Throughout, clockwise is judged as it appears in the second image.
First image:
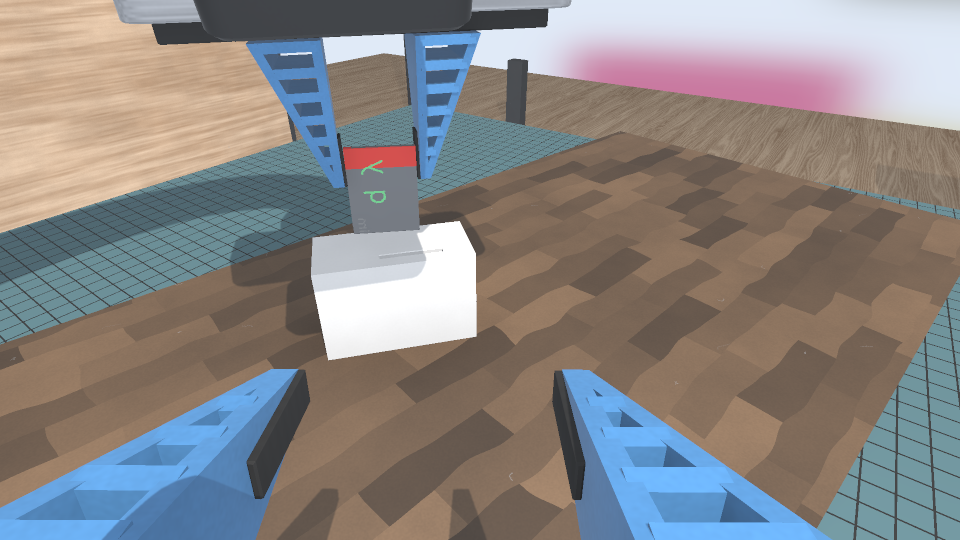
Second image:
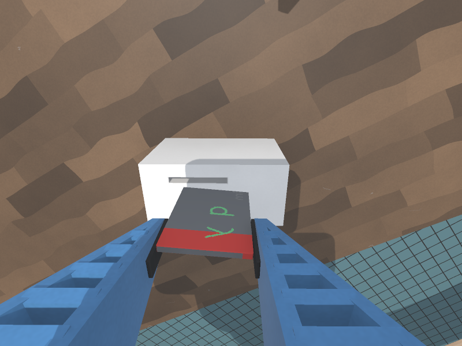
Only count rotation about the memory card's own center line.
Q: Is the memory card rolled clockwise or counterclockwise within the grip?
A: clockwise
